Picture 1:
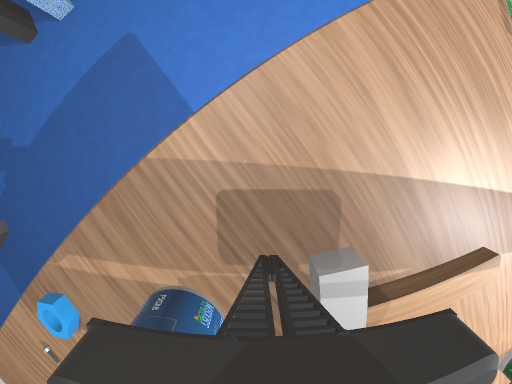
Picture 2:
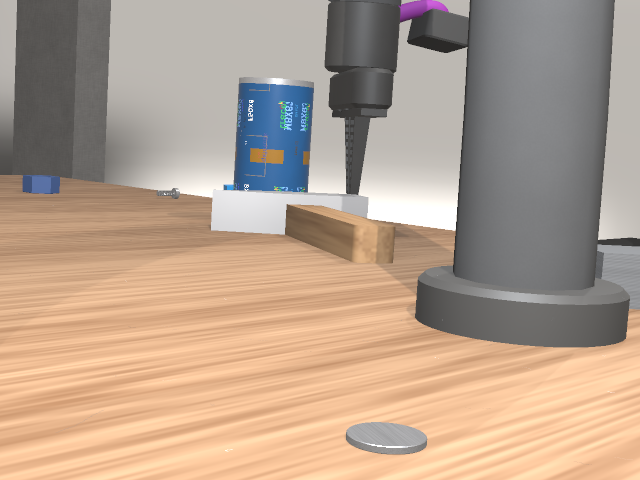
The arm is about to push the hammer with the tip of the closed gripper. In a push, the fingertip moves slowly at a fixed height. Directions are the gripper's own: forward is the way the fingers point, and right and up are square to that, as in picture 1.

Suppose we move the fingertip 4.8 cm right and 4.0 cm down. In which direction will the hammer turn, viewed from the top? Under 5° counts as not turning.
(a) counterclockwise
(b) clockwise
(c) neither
b

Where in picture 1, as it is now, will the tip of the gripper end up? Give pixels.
[335, 306]
